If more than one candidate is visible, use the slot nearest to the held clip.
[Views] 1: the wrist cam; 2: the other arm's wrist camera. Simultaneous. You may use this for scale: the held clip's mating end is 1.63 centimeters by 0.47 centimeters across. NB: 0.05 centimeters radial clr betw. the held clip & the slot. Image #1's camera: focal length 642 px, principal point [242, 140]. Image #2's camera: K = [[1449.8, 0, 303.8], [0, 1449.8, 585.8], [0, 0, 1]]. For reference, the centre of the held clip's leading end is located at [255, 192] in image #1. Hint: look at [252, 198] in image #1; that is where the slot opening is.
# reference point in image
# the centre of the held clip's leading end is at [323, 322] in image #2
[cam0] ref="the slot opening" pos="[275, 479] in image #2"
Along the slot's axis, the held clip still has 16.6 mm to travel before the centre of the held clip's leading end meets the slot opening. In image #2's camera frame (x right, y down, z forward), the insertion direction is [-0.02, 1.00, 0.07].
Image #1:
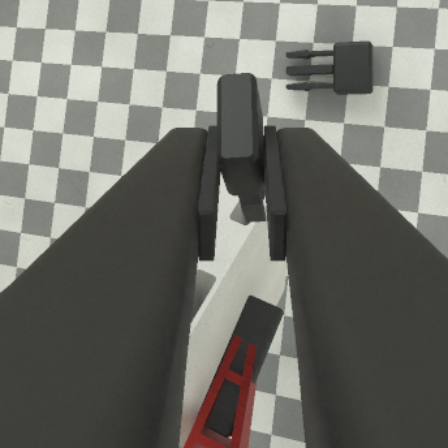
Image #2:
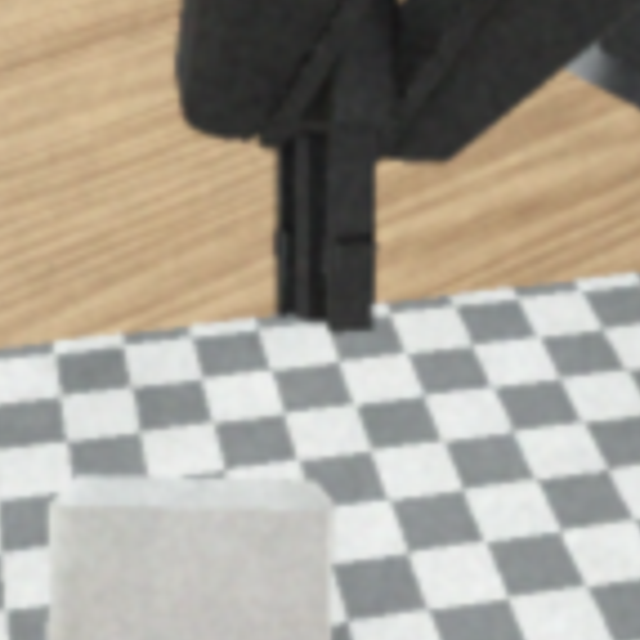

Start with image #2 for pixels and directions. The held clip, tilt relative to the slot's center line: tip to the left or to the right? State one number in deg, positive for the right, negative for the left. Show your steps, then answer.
Tip at [323, 322]
20 mm back along its center line: [323, 122]
If it were straight, that would be at [327, 128]
The difference has a component of 4.3 px to the left
At about 9.74 px/mm, that's 4.3 / 9.74 = 0.4 mm
Its rear end leans asin(0.4 / 20) = 1° that way, so its tip points to the right
Answer: 1

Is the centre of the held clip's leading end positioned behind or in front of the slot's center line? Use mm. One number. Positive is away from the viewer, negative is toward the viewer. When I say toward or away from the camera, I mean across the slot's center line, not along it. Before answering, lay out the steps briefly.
Image #2: tip at [323, 322], slot at [275, 479]
Image #1: tip at [255, 192], slot at [252, 198]
Let g be the gap along the axis, d the offset away from image #2's camera, and s the offset to the right in image #2
s ≈ 4.8 mm
In image #2 it looks 16.6 mm out along the axis: 1.0 g = 16.6
In image #1 it looks 1.3 mm out along the axis: 0.61 g + 0.73 d - 0.31 s = 1.3
Solving: g = 16.6 mm, d = -10.1 mm
Answer: -10.1

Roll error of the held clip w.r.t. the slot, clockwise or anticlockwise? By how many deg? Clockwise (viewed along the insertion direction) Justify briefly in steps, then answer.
Across its tip, its midline runs from [302, 323] to [343, 321]
Matched to the slot, that would run from [300, 322] to [345, 322]
So it's rolled about 26° anticlockwise
Answer: anticlockwise, 26 degrees

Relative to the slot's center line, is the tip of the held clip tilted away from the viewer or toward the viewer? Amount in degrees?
away, 14 degrees

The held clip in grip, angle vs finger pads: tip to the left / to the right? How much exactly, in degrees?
right, 7 degrees
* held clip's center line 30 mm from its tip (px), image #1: [239, 125]
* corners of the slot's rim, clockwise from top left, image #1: [256, 172], [275, 179], [247, 226], [227, 218]
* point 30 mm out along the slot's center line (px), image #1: [254, 118]
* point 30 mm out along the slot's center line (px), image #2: [280, 209]
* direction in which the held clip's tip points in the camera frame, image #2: [0.00, 0.95, 0.31]
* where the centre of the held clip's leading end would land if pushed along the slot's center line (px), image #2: [319, 480]
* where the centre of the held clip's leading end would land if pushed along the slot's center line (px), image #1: [254, 233]

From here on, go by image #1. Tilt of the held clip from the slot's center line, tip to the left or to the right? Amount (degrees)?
right, 7 degrees

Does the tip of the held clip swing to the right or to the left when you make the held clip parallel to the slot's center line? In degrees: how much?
left, 7 degrees
